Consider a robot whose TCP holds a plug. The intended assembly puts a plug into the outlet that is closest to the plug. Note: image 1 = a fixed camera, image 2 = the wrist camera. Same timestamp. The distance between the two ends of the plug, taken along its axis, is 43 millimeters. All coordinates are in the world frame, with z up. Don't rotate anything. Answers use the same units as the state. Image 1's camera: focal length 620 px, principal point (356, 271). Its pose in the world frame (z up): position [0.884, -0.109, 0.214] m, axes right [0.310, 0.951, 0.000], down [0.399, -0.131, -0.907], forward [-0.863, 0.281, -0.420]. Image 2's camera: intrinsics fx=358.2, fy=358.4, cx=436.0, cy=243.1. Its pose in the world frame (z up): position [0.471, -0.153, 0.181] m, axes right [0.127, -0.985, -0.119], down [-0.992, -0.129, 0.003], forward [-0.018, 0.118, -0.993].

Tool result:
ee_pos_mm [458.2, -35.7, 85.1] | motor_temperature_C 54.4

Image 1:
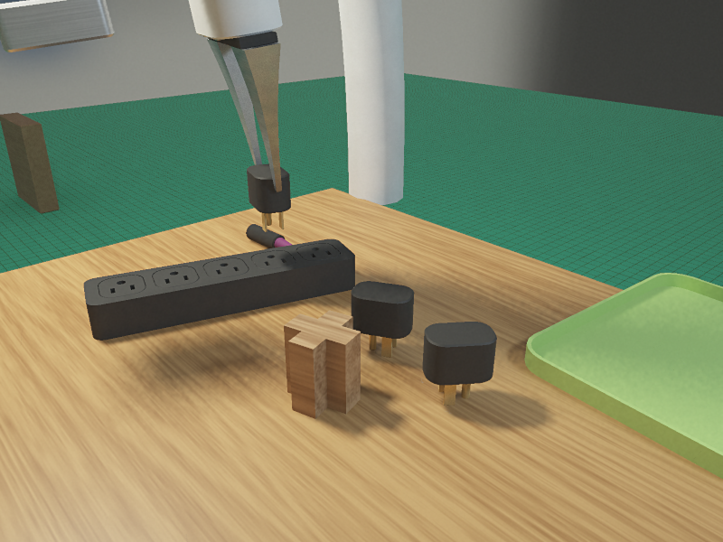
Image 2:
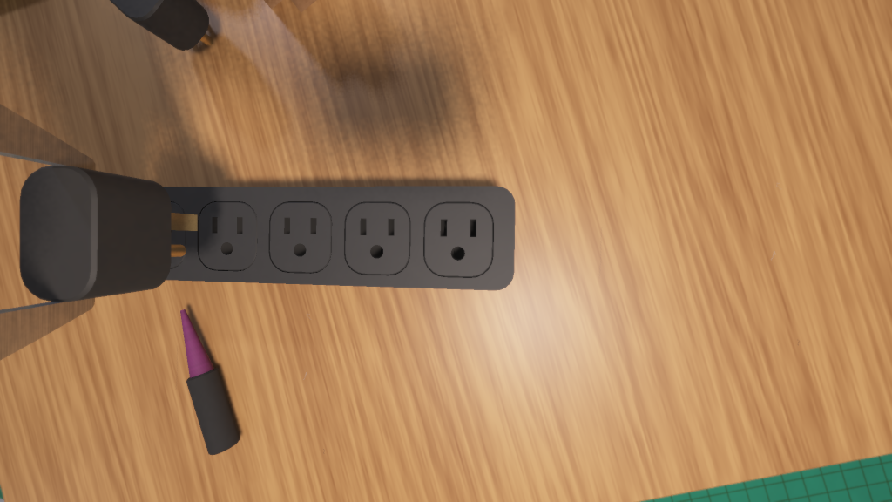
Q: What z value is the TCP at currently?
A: 85.1
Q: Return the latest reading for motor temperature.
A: 54.4 C
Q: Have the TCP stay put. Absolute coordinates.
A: [458.2, -35.7, 85.1]
